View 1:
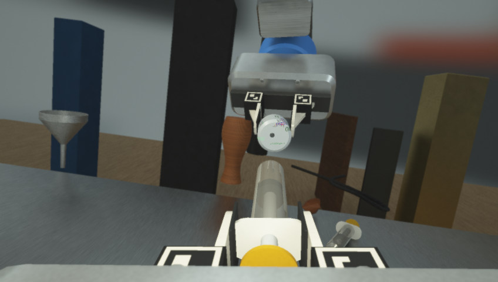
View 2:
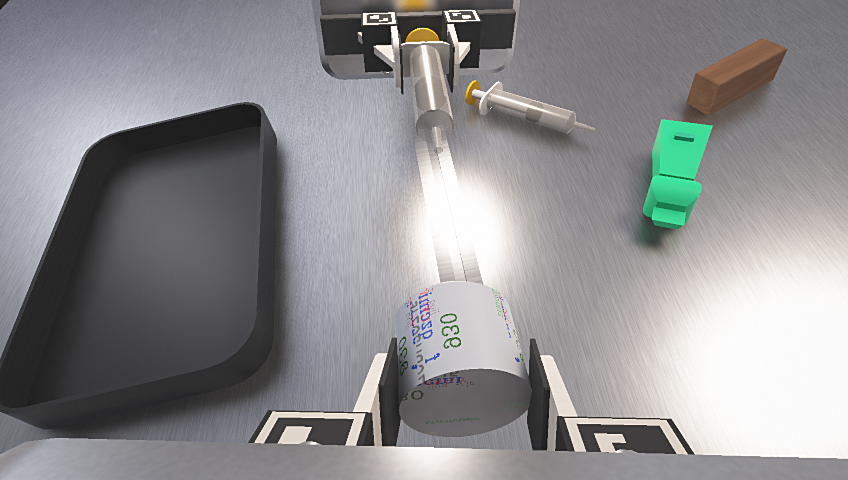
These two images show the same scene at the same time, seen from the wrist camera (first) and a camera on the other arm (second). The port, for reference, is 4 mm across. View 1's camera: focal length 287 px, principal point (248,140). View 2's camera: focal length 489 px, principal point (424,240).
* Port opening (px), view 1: (272,135)
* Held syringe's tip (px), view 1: (270,162)
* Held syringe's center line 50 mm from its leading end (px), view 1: (269,204)
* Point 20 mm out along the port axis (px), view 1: (272,142)
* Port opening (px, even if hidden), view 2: (458,309)
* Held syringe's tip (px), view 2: (438,150)
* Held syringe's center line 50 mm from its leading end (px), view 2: (428,84)
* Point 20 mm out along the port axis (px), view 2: (448,251)
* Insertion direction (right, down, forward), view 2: [0.09, 0.68, -0.73]
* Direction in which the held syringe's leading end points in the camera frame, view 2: [0.06, 0.68, -0.73]
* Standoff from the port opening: 67.7 mm
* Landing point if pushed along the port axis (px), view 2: (469,305)
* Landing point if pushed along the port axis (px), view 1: (269,133)
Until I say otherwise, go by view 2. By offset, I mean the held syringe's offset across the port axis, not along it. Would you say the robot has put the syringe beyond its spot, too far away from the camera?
No
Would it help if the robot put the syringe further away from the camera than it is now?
Yes
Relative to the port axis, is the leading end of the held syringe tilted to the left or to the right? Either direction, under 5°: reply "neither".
neither
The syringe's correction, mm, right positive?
-2.6 mm
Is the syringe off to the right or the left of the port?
It's off to the right.
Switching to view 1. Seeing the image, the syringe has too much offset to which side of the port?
The left
